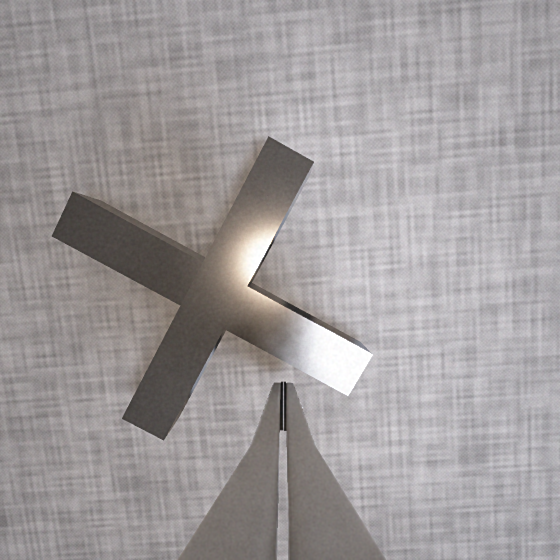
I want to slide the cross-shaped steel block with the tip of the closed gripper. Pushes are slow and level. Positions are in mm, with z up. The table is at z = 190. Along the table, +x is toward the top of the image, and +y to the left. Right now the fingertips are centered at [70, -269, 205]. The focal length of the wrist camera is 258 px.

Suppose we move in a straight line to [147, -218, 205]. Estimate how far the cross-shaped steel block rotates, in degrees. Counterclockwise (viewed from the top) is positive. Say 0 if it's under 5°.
0
